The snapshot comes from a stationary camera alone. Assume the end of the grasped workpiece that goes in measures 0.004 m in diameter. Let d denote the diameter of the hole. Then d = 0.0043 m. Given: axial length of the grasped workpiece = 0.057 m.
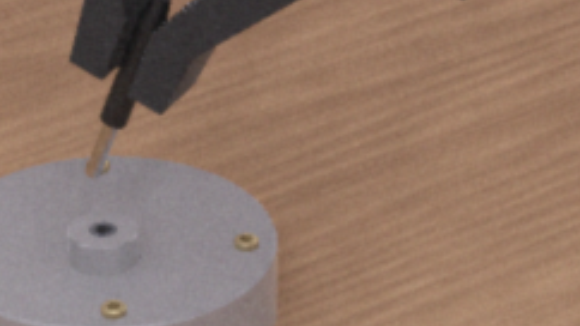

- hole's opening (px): (102, 229)
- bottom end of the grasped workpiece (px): (91, 174)
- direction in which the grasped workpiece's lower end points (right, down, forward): [-0.27, 0.76, 0.60]
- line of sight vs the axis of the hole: 59°
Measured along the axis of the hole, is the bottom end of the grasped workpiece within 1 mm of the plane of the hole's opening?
no
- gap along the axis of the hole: 18.6 mm
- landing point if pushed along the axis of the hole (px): (93, 239)
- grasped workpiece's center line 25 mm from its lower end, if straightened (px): (88, 85)
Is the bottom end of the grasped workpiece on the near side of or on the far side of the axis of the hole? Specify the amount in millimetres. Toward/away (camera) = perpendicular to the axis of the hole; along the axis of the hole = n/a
4.7 mm to the near side
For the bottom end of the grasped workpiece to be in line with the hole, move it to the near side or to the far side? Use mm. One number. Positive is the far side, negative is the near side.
4.7
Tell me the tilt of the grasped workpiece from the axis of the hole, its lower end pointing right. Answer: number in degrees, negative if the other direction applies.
-19
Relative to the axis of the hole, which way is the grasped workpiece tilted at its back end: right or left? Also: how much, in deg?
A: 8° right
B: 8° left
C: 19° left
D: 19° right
D
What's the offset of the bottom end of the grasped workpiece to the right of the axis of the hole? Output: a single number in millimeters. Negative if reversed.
-2.4
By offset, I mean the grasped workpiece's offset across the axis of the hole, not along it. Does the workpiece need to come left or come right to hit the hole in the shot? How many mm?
Right, 2.4 mm
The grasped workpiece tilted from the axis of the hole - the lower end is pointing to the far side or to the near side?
far side
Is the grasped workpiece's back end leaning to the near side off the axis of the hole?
yes
